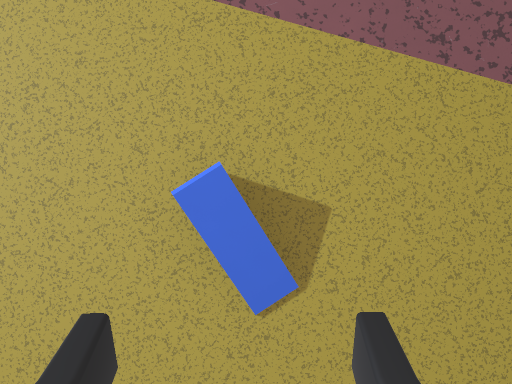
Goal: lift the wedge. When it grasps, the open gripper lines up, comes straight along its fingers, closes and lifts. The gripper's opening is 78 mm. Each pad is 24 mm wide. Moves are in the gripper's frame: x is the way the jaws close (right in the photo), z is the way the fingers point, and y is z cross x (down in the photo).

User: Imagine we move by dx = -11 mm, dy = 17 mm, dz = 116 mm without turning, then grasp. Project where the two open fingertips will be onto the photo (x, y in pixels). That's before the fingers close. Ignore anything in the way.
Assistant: [157, 223] and [294, 222]

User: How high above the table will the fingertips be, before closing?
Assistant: 11 mm

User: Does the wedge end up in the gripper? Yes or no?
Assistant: Yes

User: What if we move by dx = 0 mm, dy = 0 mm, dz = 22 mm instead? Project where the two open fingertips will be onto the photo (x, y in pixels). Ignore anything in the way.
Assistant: [130, 301] and [342, 300]

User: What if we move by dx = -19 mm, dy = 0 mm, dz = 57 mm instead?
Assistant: [109, 251] and [286, 250]
